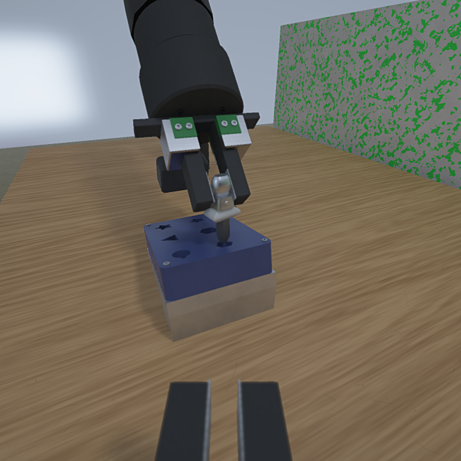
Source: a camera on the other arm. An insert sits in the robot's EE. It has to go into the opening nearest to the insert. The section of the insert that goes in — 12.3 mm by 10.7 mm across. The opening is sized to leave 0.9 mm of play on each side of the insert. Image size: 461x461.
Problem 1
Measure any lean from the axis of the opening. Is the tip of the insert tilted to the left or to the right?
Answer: The tip is tilted to the left.
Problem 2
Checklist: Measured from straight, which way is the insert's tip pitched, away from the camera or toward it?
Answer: The tip is pitched 10° away from the camera.
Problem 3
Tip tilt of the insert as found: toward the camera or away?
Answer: As found, the tip is tilted 10° away from the camera.
